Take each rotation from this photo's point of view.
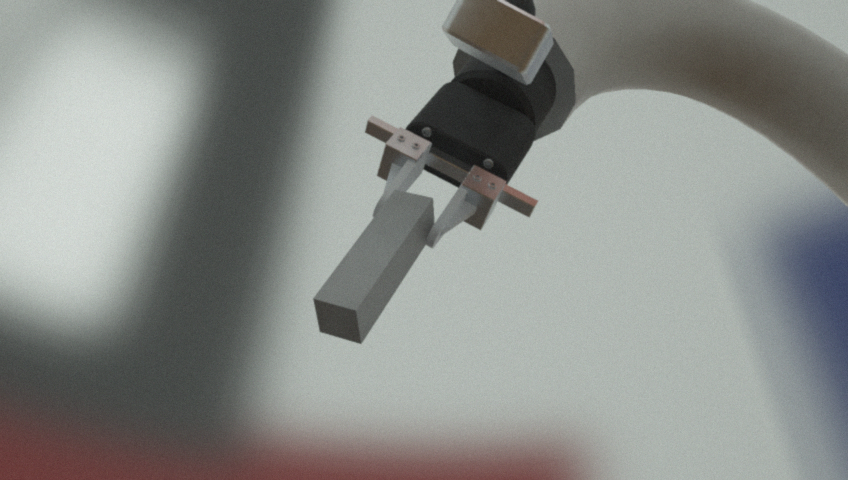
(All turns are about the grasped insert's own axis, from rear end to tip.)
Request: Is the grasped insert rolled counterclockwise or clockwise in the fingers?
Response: Counterclockwise
